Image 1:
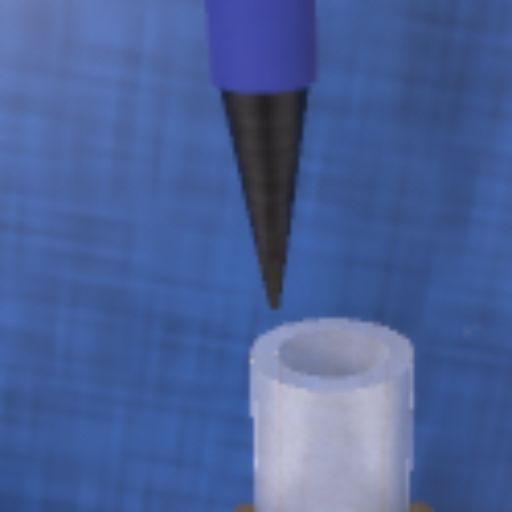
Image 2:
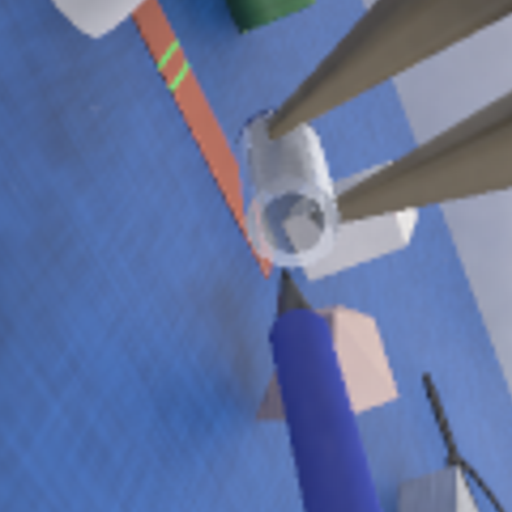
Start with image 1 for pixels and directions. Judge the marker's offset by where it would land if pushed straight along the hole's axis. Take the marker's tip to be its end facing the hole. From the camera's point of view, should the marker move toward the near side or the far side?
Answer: Toward the near side.
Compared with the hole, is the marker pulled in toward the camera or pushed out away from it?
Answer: Pushed out
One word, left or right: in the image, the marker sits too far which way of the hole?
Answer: left
